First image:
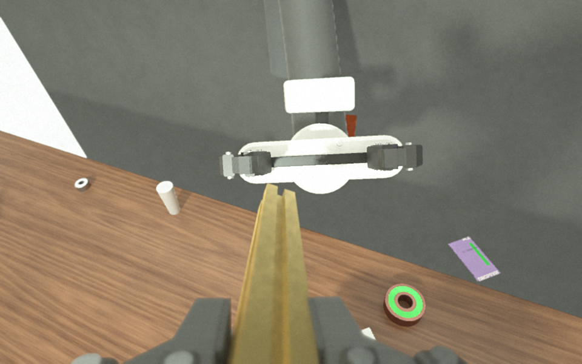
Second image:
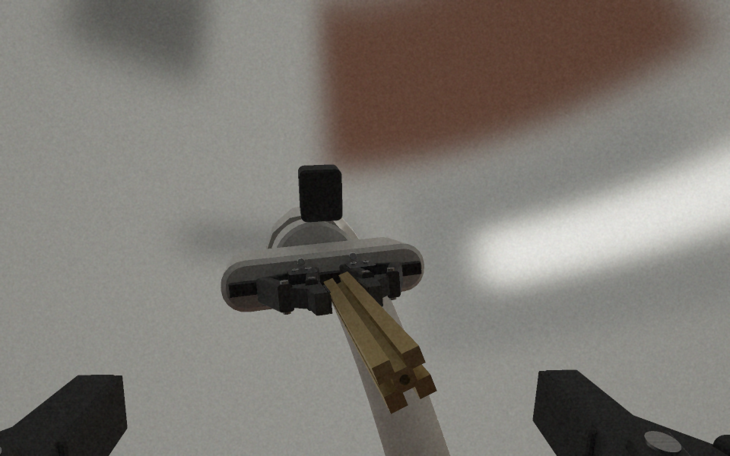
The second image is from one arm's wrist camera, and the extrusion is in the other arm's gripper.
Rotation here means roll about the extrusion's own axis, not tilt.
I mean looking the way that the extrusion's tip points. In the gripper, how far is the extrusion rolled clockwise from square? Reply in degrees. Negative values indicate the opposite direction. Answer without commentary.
18
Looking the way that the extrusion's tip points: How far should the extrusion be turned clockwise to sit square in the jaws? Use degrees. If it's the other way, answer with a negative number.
-18
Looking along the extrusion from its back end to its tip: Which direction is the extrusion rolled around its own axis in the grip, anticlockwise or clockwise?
clockwise
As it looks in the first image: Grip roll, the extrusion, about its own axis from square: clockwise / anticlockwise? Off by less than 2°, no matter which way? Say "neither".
clockwise
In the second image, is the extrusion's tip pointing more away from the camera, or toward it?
toward
